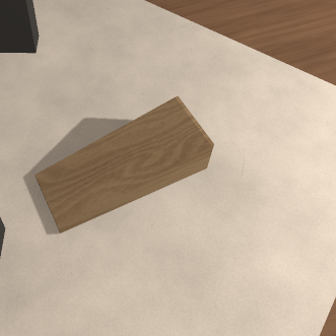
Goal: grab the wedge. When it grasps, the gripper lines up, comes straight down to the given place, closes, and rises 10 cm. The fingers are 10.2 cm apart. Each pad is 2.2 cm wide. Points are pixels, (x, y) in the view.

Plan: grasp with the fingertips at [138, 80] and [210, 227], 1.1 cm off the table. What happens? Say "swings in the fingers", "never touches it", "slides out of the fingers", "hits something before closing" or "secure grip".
secure grip
